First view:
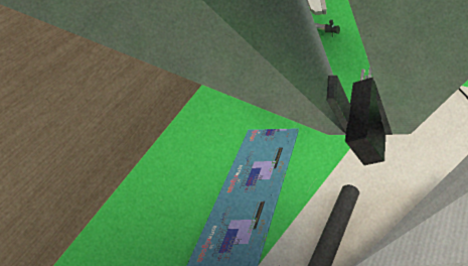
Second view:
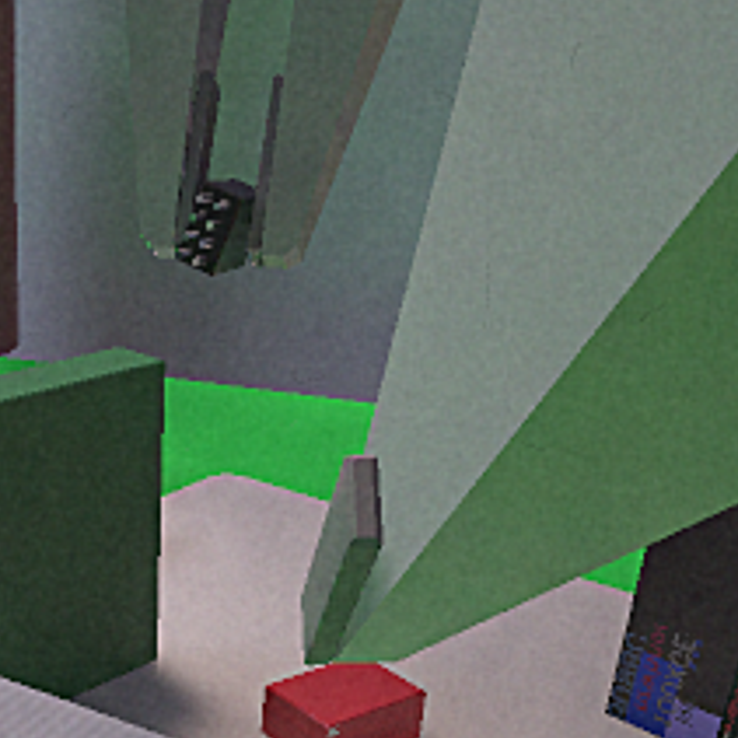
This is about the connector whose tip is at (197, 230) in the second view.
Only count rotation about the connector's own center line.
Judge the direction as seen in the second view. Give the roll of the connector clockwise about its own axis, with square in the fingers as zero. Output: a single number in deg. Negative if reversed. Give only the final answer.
18.7

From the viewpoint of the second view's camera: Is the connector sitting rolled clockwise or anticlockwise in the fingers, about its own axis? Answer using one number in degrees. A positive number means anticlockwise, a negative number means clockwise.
-18.7

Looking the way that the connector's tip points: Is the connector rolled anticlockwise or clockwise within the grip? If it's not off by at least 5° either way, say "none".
anticlockwise
